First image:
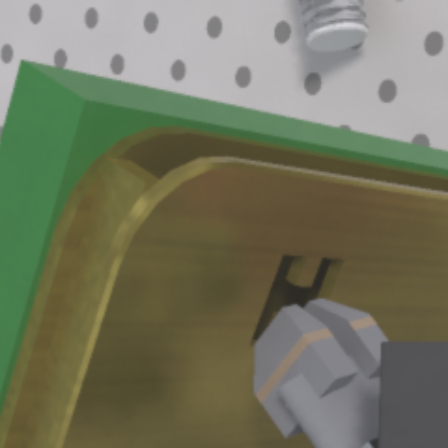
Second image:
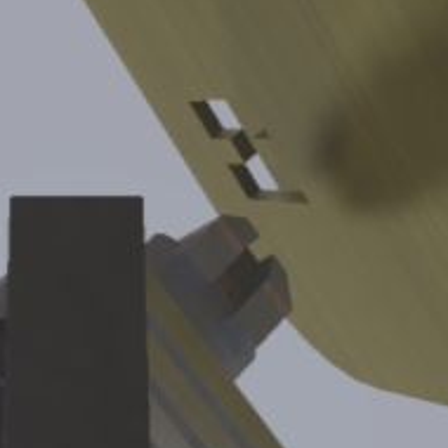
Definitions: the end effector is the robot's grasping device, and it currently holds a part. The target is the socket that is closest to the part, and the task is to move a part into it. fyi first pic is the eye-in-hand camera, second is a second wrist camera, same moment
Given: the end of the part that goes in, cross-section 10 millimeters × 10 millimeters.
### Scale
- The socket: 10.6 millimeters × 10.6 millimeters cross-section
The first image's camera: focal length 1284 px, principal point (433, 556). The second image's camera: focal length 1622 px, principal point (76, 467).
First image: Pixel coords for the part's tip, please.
(288, 321)
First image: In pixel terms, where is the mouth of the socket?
(297, 302)
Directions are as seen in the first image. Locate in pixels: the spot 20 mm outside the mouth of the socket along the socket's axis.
(436, 393)
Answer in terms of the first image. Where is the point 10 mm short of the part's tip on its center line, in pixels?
(344, 399)
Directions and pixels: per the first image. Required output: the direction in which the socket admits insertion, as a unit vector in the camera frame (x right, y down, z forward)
[-0.75, -0.54, 0.39]
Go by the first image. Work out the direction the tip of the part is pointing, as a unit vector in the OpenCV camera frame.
[-0.57, -0.81, 0.13]
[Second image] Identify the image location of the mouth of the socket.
(247, 151)
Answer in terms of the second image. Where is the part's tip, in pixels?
(245, 256)
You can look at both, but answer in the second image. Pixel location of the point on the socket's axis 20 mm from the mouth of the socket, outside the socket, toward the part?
(73, 295)
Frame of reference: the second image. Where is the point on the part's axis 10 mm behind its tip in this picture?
(183, 318)
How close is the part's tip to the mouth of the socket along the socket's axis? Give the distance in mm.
5 mm
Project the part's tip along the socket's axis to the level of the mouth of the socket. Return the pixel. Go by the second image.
(287, 220)
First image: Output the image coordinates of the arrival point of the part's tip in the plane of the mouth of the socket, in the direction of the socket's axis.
(254, 297)
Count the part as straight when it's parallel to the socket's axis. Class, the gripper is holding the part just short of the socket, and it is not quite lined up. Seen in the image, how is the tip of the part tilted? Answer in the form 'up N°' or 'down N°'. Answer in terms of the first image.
up 20°
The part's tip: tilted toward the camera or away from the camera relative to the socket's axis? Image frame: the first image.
toward
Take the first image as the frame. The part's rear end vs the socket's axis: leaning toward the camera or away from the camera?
away
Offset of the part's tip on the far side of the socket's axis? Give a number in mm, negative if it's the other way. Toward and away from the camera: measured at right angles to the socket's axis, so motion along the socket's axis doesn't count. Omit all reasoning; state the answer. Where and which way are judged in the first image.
-7
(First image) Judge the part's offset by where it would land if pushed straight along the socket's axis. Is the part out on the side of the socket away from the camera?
No
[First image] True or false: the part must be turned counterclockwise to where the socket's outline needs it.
False
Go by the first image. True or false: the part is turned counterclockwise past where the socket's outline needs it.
True
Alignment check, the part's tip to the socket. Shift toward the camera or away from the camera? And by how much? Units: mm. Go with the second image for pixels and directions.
toward, 3 mm
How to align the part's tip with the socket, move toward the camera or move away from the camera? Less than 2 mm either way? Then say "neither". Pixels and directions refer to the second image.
toward
